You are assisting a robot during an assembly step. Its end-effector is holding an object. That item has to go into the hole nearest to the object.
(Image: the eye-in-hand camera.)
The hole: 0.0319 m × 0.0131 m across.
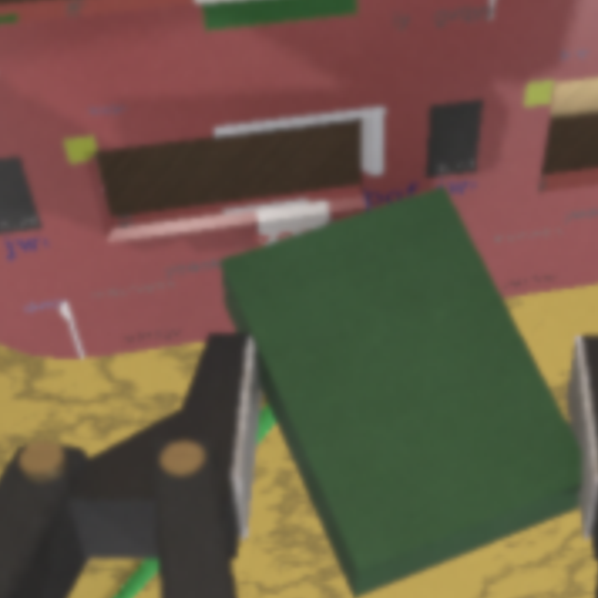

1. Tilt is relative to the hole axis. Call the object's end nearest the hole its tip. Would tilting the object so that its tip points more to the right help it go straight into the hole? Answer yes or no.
yes
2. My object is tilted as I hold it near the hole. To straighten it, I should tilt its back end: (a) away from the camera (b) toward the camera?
b
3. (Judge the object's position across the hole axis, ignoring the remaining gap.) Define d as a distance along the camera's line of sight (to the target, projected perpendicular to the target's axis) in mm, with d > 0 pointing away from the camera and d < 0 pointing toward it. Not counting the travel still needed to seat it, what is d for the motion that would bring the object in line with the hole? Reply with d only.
-10.1
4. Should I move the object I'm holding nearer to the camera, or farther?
I should move it nearer.
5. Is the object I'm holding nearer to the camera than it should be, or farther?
It's farther than it should be.
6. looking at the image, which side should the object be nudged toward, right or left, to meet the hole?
left
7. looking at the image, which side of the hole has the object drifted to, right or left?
right
